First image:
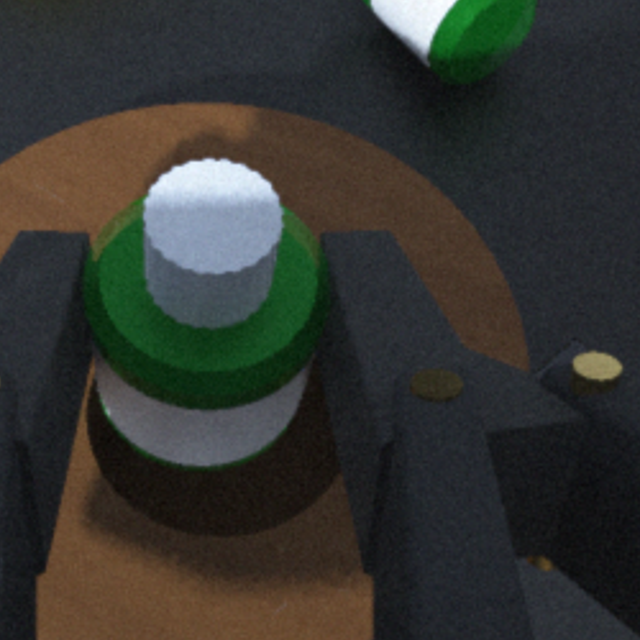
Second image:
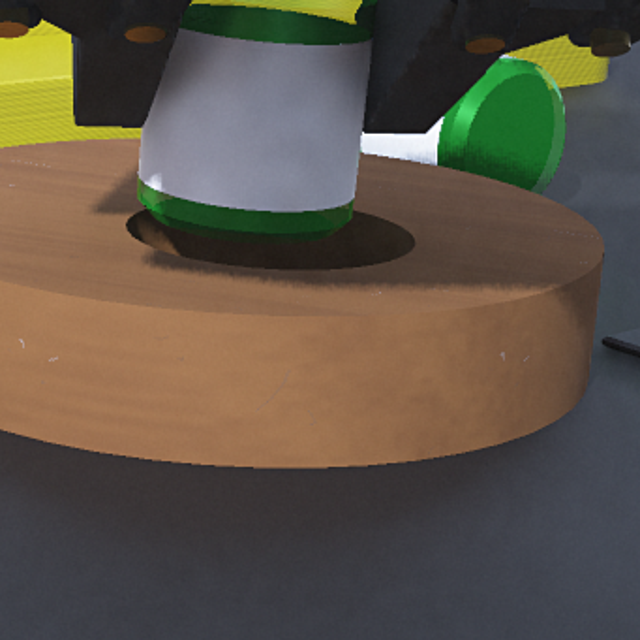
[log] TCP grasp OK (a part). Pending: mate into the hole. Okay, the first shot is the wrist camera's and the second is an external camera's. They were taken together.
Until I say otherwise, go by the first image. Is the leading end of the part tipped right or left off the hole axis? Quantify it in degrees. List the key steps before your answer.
Leading end at (199, 382)
30 mm back along its center line: (207, 282)
If it were straight, that would be at (198, 278)
The difference has a component of 9.7 px right
At about 8.7 px/mm, that's 9.7 / 8.7 = 1.1 mm
Its top leans asin(1.1 / 30) = 2° that way, so its leading end points left
=> 2° left
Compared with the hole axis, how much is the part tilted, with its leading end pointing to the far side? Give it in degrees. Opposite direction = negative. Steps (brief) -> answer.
Leading end at (199, 382)
30 mm back along its center line: (207, 282)
If it were straight, that would be at (198, 278)
The difference has a component of 3.8 px to the near side
At about 7.34 px/mm, that's 3.8 / 7.34 = 0.5 mm
Its top leans asin(0.5 / 30) = 1° that way, so its leading end points to the far side
=> +1
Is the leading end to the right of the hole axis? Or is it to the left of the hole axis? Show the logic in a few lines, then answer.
Leading end at (199, 382), hole at (220, 410)
Gap along the axis ≈ 0.7 mm
Pushed straight in, it lands at (199, 384)
Its miss has a component of 21.5 px left
Scale that way ≈ 7.01 px/mm
Offset = 21.5 / 7.01 = 3.1 mm
=> left
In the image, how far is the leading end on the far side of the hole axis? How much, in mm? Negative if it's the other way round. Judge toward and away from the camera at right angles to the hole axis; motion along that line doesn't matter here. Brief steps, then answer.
The first image: leading end at (199, 382), hole at (220, 410)
The second image: leading end at (243, 218), hole at (270, 231)
Let g be the gap along the axis, d the offset away from the first image's camera, and s the offset to the right in the first image
s ≈ -3.1 mm
In the first image it looks 4.0 mm out along the axis: 0.38 g + 0.93 d + 0.03 s = 4.0
In the second image it looks 1.5 mm out along the axis: 0.97 g + 0.23 d + 0.04 s = 1.5
Solving: g = 0.7 mm, d = 4.1 mm
=> +4.1
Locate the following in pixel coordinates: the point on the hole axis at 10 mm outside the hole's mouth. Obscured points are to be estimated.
(221, 382)
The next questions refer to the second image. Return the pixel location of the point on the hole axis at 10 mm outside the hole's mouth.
(275, 156)
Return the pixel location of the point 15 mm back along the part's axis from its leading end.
(254, 106)
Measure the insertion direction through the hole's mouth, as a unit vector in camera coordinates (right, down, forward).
[-0.06, 0.93, 0.36]
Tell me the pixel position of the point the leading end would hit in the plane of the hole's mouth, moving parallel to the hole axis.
(243, 223)
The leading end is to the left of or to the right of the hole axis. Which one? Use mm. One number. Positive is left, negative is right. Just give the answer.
+3.7
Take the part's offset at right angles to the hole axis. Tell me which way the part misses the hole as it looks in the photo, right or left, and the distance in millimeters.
Left, 3.7 millimeters
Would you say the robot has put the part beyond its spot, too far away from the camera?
Yes
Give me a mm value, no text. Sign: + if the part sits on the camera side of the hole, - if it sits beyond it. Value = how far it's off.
-3.5
